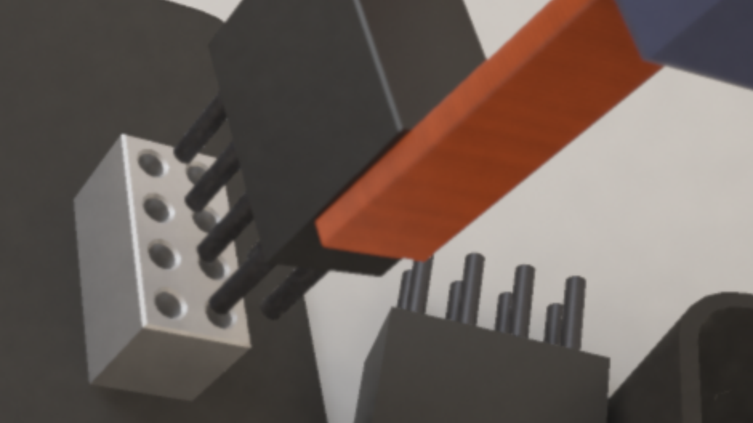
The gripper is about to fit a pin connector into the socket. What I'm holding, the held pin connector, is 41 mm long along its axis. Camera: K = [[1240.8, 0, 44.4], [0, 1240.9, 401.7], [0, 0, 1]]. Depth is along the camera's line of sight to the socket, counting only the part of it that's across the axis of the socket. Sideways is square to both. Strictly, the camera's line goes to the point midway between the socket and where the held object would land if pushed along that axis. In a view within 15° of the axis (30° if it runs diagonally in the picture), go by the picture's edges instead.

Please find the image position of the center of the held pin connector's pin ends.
(225, 230)
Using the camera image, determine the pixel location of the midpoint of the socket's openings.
(185, 236)
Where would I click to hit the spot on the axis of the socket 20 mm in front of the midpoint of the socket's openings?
(262, 150)
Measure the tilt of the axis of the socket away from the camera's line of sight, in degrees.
47 degrees
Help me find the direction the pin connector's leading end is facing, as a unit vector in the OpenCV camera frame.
[-0.40, 0.45, 0.80]
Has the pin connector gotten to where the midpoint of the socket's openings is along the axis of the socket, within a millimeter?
No
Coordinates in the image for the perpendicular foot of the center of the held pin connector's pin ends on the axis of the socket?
(215, 203)
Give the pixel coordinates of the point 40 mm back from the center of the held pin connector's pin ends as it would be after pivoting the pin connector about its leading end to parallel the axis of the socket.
(415, 25)
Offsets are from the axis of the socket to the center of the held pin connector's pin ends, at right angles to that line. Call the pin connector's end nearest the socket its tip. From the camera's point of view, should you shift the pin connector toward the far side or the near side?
The far side
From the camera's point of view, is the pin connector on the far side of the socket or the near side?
The near side
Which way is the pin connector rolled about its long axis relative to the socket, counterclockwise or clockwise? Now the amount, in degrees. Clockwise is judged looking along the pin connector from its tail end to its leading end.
Counterclockwise, 6 degrees
